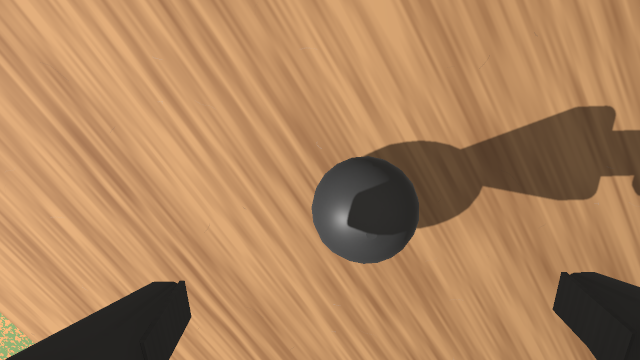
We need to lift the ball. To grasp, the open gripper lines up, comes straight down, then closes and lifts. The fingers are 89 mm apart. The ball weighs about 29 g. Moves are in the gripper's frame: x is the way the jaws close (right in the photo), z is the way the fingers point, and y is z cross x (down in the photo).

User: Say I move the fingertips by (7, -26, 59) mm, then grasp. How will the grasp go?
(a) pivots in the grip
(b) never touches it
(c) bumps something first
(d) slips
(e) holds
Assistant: b
